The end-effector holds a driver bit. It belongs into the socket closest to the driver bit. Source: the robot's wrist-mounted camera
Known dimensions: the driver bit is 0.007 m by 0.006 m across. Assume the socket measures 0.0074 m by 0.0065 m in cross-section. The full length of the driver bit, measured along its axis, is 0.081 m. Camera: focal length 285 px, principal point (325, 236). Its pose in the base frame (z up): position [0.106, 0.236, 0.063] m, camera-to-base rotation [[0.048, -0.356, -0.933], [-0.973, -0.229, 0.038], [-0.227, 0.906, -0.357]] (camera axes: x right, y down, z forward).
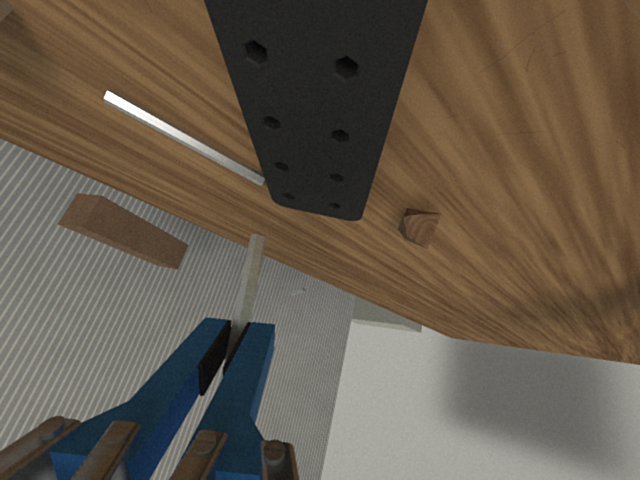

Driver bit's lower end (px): (259, 235)
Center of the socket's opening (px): (281, 167)
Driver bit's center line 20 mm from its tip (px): (250, 281)
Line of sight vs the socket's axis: 59°
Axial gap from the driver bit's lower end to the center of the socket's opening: 36.6 mm
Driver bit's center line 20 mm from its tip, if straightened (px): (244, 279)
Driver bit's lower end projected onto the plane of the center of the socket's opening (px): (282, 167)
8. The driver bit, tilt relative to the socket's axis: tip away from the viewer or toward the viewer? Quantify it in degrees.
0°
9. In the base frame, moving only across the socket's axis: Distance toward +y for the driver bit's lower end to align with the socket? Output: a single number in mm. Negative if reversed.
0.6
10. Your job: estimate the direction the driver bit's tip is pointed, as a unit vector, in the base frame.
[0.04, 0.12, -0.99]
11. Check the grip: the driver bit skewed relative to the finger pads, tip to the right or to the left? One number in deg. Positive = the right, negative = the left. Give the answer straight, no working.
1
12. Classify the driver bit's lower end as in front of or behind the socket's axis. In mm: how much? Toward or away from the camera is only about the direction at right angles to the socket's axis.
In front, 0.8 mm
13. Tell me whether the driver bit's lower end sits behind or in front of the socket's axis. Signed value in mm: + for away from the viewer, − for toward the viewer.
-0.8
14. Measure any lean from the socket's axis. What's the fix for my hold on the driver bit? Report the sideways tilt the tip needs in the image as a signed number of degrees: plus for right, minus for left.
7°
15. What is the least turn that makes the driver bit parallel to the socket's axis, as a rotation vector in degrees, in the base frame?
[-7, 2, 0]
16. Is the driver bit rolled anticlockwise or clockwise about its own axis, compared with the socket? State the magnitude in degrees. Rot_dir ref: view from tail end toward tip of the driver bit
Hard to tell from this view: somewhere between 12° clockwise and 16° anticlockwise. I'd look again from closer, or from another side.
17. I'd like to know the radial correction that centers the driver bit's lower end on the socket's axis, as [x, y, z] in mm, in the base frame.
[-0.6, 0.6, 0.0]
